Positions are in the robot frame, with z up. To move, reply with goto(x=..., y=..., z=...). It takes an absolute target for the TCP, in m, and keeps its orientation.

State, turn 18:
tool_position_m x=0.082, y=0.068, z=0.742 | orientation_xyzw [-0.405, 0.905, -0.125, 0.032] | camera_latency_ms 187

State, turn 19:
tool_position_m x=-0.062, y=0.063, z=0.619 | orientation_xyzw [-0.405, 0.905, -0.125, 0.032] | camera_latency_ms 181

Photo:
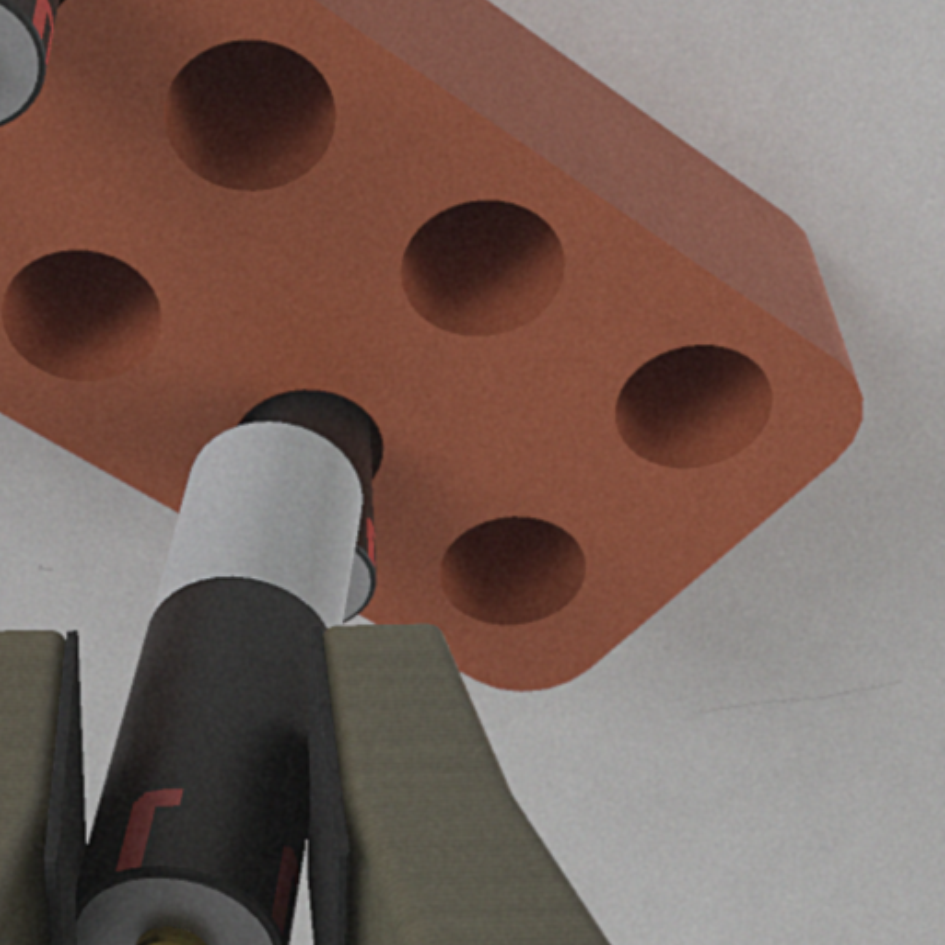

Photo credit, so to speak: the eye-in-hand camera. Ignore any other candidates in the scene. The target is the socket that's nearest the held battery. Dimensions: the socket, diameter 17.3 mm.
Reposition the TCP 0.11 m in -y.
goto(x=-0.062, y=-0.047, z=0.619)

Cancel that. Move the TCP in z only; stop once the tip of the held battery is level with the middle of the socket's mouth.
goto(x=-0.062, y=0.063, z=0.566)

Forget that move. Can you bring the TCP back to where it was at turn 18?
goto(x=0.082, y=0.068, z=0.742)
